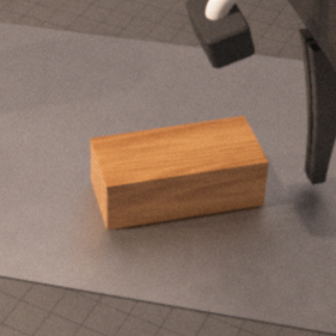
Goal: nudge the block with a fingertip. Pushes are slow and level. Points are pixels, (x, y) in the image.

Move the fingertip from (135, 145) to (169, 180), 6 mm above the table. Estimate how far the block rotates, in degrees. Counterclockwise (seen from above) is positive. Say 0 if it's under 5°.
0
